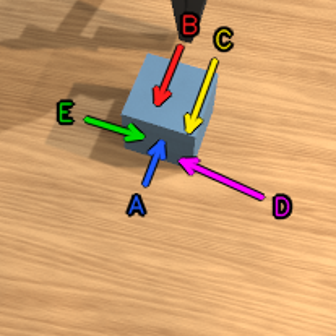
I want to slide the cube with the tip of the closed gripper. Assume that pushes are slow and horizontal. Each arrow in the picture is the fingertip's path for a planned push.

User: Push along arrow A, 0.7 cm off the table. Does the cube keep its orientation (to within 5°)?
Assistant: Yes
